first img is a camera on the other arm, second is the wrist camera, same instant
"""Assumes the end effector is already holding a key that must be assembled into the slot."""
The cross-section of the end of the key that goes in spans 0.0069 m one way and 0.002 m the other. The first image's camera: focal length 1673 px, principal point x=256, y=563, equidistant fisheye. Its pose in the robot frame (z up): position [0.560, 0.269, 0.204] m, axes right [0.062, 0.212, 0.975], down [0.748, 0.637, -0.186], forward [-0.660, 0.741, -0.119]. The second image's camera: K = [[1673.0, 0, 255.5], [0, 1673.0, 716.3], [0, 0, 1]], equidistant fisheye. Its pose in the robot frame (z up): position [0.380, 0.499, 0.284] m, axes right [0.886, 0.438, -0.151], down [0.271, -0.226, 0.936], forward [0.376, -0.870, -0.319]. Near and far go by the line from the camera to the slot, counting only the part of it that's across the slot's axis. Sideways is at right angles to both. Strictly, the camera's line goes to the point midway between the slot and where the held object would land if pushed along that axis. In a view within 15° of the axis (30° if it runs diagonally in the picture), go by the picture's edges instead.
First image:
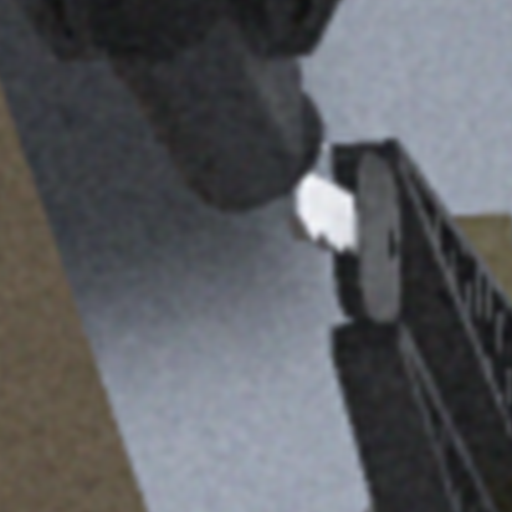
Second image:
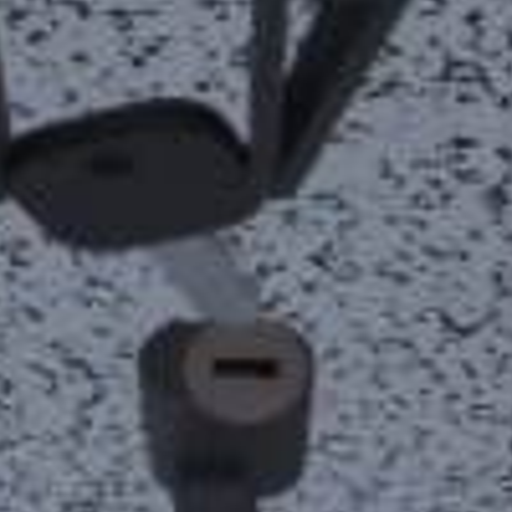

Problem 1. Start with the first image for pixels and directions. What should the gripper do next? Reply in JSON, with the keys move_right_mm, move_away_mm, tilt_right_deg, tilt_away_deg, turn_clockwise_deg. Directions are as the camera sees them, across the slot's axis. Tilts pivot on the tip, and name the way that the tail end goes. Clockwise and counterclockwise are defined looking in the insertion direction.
{"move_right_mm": -0.1, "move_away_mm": 0.1, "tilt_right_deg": -11, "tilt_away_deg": -14, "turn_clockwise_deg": 4}
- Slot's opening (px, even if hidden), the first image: x=254, y=141
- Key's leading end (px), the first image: x=288, y=202
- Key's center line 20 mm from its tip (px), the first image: x=343, y=228
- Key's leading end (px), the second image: x=245, y=314
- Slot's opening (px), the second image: x=245, y=368
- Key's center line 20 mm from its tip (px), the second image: x=178, y=231
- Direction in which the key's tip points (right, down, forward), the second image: [0.30, 0.15, 0.94]
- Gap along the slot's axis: 12.8 mm
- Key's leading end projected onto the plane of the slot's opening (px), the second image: x=245, y=369
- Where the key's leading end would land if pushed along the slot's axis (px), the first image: x=255, y=141
